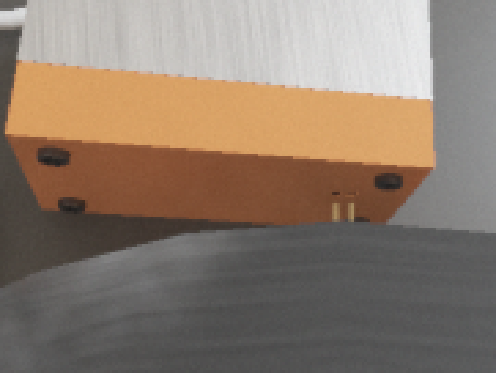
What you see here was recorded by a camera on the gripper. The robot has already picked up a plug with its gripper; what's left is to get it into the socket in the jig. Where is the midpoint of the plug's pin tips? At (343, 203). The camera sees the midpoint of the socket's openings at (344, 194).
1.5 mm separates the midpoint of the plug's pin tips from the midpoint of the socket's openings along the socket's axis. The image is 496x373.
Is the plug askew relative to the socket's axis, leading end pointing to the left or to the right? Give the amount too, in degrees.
Can't tell exactly from this view: probably between 7 degrees left and 26 degrees right. A closer look or another angle would help.

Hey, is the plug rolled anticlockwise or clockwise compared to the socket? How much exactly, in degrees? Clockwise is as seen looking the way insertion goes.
Can't tell exactly from this view: somewhere between 27 degrees clockwise and 35 degrees anticlockwise. I'd look again from closer, or from another side.

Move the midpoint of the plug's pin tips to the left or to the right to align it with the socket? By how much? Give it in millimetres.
0.0 mm

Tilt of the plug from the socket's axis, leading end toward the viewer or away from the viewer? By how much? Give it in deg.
Can't tell exactly from this view: probably between 21 degrees toward and 12 degrees away. A closer look or another angle would help.

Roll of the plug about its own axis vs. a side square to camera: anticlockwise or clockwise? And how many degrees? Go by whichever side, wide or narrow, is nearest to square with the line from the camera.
Unclear from this view: somewhere between 8 degrees clockwise and 54 degrees anticlockwise. A closer look or another angle would help.
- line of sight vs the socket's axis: 71 degrees
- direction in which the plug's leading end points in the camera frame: [0.01, -0.95, 0.33]
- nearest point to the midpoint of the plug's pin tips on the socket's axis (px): (344, 203)
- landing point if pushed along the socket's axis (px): (343, 194)
